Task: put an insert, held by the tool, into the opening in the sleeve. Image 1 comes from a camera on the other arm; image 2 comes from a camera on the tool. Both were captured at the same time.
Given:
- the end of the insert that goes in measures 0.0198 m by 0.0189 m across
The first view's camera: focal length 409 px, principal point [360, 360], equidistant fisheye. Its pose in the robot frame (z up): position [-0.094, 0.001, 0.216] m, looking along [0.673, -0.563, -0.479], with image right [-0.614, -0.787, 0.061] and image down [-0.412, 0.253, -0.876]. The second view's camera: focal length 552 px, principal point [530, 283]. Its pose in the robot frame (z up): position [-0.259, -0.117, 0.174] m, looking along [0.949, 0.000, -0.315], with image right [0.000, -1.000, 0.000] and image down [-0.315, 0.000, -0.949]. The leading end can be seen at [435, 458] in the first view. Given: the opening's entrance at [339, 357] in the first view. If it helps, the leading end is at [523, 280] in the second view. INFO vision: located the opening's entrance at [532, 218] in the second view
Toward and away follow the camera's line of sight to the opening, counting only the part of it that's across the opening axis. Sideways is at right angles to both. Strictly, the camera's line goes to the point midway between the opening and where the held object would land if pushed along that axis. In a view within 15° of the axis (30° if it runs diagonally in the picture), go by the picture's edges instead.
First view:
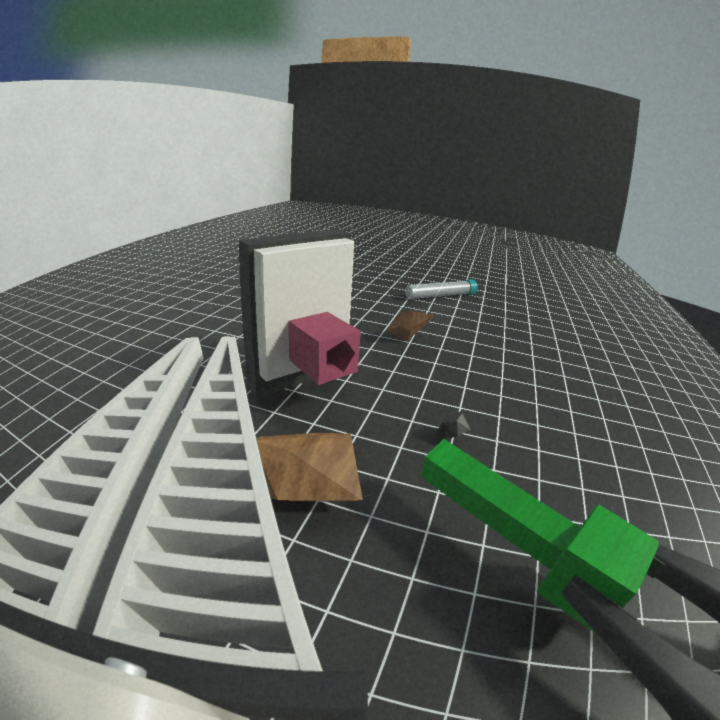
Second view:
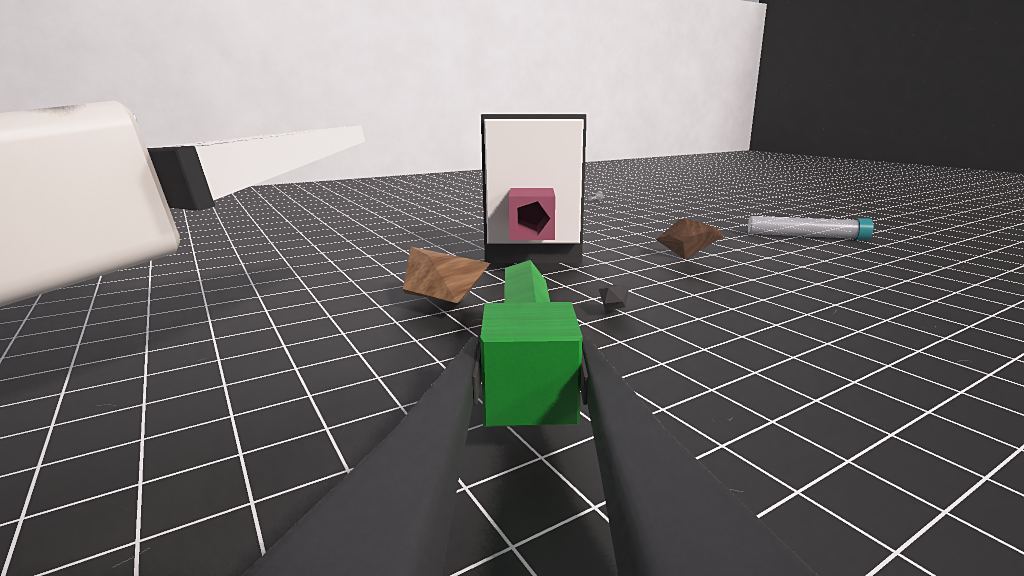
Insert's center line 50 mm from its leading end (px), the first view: [526, 521]
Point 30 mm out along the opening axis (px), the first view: [374, 381]
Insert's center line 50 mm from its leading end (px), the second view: [526, 319]
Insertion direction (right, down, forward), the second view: [0.00, -0.31, 0.95]
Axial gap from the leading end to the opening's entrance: 80.2 mm
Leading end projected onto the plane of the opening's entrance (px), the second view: [524, 239]
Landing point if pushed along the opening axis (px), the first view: [332, 379]
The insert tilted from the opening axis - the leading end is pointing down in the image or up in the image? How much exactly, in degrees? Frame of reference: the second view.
Down, 1°
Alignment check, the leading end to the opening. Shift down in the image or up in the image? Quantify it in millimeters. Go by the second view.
Up, 12.8 mm
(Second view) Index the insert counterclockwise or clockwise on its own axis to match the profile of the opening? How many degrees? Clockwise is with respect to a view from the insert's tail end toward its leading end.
0°
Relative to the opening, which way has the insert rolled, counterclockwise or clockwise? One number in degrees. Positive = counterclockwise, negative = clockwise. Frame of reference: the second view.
0
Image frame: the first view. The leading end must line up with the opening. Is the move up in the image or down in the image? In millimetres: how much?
Up, 12.1 mm
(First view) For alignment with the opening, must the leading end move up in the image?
Yes
